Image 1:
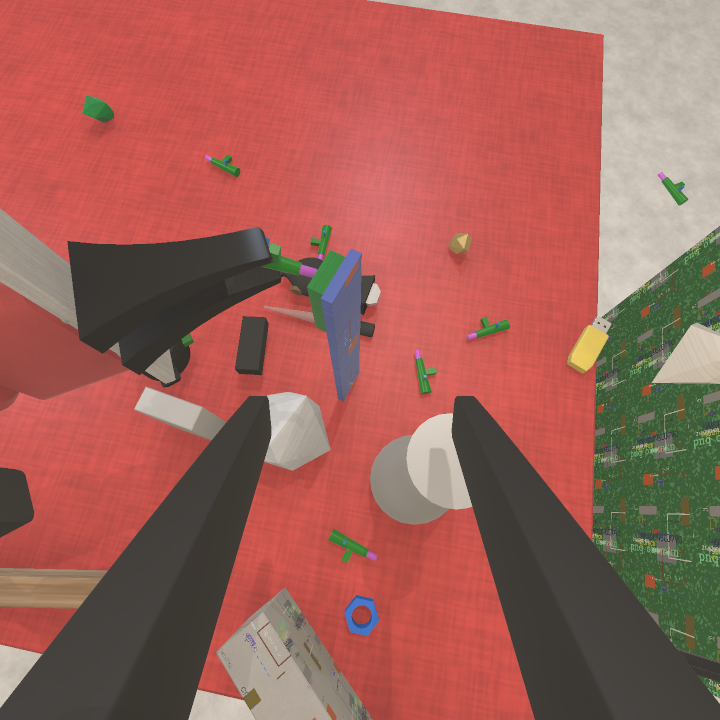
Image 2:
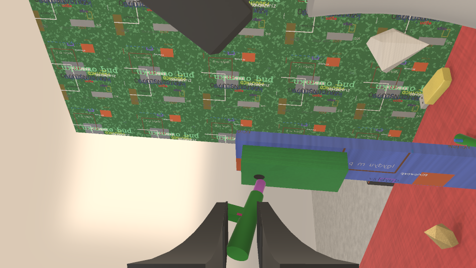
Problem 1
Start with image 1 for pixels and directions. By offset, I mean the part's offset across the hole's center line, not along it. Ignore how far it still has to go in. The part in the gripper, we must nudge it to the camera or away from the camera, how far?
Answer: To the camera, 1 mm.
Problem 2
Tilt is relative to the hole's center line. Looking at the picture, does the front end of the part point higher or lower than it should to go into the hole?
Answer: higher
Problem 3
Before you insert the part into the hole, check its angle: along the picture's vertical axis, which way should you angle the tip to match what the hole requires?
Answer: Down
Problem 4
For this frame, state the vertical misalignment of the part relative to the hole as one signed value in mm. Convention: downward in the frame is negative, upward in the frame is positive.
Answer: -1 mm
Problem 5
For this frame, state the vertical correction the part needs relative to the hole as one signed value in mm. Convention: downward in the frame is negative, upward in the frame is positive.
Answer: +1 mm
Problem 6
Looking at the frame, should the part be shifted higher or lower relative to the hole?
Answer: Higher
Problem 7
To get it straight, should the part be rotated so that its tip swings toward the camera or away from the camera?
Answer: Toward the camera
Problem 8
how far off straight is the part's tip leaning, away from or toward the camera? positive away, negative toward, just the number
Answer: +17°
